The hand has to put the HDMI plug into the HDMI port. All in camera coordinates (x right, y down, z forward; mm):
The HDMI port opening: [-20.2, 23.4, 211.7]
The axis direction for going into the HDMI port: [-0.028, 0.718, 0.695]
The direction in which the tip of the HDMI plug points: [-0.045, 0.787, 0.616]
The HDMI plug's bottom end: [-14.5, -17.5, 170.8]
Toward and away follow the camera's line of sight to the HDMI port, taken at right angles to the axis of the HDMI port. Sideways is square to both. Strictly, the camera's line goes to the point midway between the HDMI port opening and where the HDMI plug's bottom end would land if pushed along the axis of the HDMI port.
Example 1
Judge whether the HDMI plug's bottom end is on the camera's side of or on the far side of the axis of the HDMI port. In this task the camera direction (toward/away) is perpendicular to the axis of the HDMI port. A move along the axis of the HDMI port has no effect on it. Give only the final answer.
Camera's side
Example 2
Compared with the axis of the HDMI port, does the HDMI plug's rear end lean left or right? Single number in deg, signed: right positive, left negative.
2
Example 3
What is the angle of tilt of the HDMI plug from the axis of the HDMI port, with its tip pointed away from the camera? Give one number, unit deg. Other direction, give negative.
-6
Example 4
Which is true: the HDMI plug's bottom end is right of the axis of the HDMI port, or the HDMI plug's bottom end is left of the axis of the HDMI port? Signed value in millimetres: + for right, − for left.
4
